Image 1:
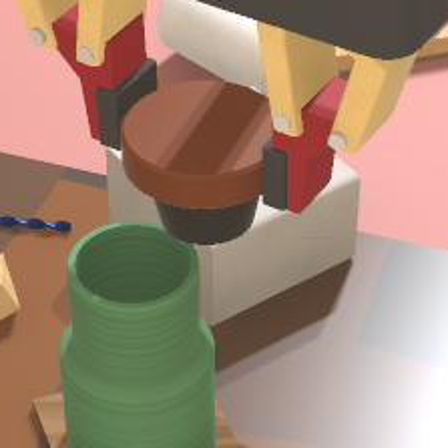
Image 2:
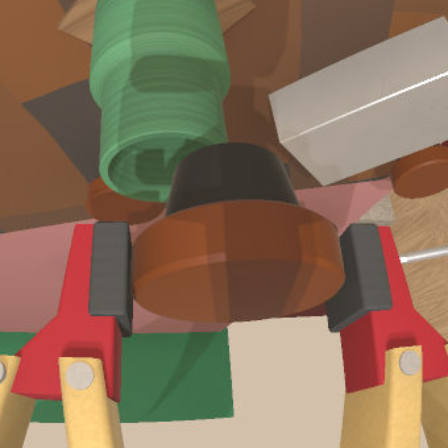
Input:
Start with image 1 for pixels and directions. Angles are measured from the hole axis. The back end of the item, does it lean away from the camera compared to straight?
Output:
Yes

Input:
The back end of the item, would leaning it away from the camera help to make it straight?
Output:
No

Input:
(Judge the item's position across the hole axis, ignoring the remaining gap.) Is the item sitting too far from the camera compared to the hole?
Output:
Yes

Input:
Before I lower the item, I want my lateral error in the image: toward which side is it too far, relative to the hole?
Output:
The right.

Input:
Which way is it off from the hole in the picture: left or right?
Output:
Right
